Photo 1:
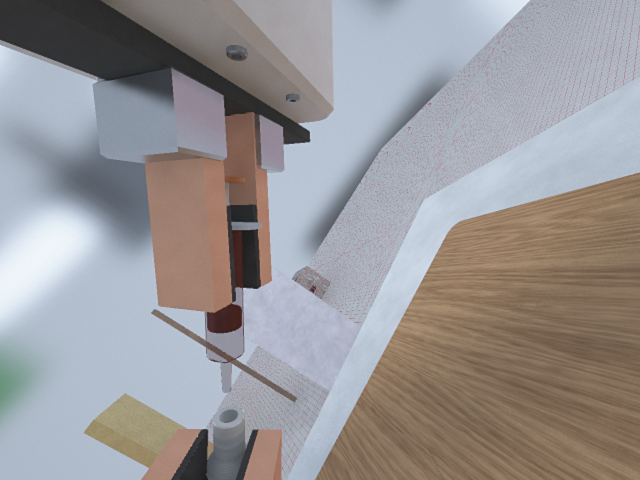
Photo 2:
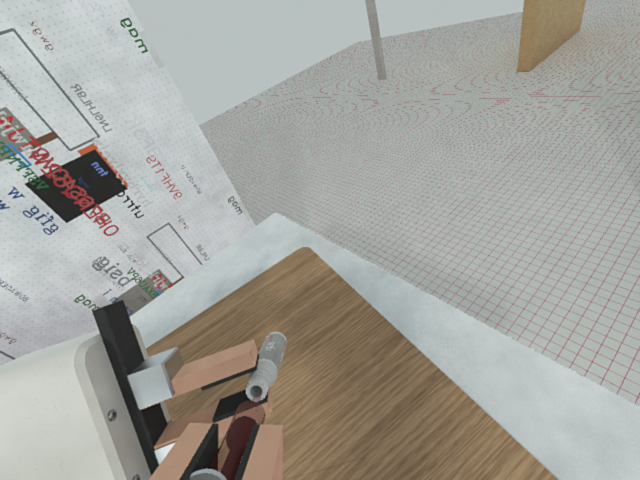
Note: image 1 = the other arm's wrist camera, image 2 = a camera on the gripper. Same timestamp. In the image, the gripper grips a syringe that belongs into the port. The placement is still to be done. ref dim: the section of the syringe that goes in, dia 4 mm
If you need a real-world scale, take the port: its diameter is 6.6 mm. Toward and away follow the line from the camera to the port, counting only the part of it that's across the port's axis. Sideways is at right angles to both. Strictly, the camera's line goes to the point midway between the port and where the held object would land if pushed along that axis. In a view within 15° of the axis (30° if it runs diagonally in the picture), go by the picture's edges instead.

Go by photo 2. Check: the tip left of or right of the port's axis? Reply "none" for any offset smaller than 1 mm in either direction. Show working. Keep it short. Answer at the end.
Tip at x=257, y=395, port at x=256, y=391
Gap along the axis ≈ 7.9 mm
Pushed straight in, it lands at x=261, y=387
Its miss has a component of 3.1 px right
Scale that way ≈ 1.92 px/mm
Offset = 3.1 / 1.92 = 1.6 mm
Answer: right

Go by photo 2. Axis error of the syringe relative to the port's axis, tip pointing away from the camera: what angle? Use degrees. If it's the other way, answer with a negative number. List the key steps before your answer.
If it were straight, the syringe would be seen about 32° from end-on
It's seen about 32° from end-on
Its rear end leans 32 - 32 = 0°
Answer: 0

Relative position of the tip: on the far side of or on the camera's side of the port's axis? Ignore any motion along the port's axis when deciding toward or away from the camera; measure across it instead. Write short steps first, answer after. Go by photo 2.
Photo 2: tip at x=257, y=395, port at x=256, y=391
Photo 1: tip at x=226, y=389, port at x=228, y=415
Let g be the gap along the axis, d the offset away from photo 2's camera, and s the offset to the right in photo 2
s ≈ 1.6 mm
In photo 2 it looks 1.5 mm out along the axis: 0.52 g + 0.85 d - 0.01 s = 1.5
In photo 1 it looks 8.4 mm out along the axis: 0.79 g - 0.51 d + 0.33 s = 8.4
Solving: g = 8.0 mm, d = -3.1 mm
Answer: camera's side
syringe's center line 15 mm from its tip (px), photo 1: x=225, y=351
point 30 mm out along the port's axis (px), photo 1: x=226, y=337
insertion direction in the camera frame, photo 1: [-0.02, 0.99, 0.14]
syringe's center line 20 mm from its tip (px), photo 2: x=247, y=422
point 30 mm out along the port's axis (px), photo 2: x=240, y=431
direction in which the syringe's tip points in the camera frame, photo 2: [0.01, -0.04, 1.00]
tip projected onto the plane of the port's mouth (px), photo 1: x=227, y=409

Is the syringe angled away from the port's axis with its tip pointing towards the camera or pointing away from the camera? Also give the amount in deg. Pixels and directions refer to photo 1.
0 degrees

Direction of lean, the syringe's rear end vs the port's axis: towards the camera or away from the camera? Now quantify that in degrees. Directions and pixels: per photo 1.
0 degrees

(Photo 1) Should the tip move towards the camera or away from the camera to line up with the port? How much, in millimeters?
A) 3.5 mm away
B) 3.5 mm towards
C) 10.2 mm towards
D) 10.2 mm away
B

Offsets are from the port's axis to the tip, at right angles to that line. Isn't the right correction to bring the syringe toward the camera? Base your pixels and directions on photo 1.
Yes
